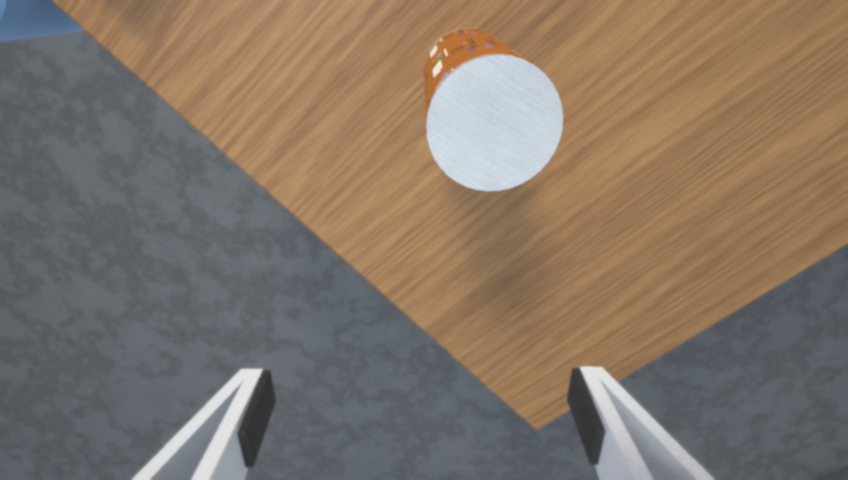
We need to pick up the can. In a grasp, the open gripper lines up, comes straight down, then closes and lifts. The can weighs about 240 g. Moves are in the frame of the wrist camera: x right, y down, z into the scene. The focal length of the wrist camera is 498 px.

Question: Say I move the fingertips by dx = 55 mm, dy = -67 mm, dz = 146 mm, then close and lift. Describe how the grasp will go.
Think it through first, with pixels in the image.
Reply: Open fingertips: [476, 159] and [593, 158]
Their height above the table: 93 mm
Way in: a finger hits the can at [483, 190].
Answer: A finger hits the can on the way in.
